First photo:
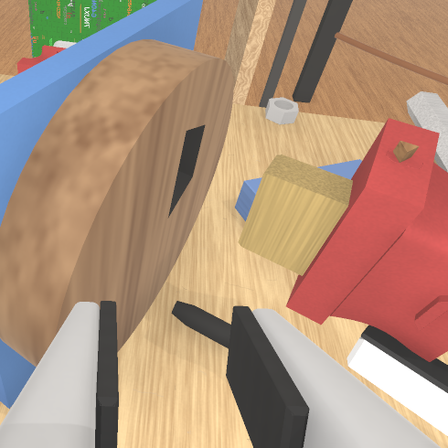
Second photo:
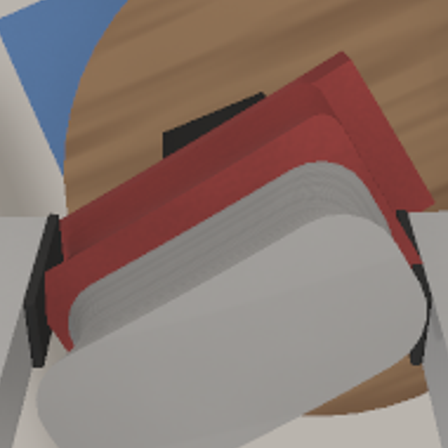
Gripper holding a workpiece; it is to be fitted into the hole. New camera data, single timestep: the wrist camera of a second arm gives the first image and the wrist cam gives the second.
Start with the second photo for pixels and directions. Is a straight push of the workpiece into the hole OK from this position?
Not yet. Turn the workpiece 9 deg clockwise, as seen from its rear end. Then guide it straight in.
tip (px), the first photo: (258, 194)
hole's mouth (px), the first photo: (187, 164)
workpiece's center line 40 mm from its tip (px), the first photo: (412, 258)
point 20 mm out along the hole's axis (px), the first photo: (248, 189)
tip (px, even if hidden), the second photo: (227, 180)
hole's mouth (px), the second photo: (228, 150)
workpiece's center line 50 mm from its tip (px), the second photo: (228, 277)
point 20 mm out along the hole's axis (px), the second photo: (228, 175)
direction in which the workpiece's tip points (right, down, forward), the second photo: [0.10, -0.08, 0.99]
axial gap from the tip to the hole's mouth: 23.1 mm
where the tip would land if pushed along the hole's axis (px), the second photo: (228, 150)
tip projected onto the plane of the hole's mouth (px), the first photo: (187, 164)

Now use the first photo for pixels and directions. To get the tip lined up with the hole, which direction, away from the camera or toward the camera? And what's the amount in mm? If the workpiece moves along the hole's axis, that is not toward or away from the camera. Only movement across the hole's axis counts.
away, 0.1 mm

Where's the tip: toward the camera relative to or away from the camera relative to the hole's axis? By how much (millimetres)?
toward, 0.1 mm
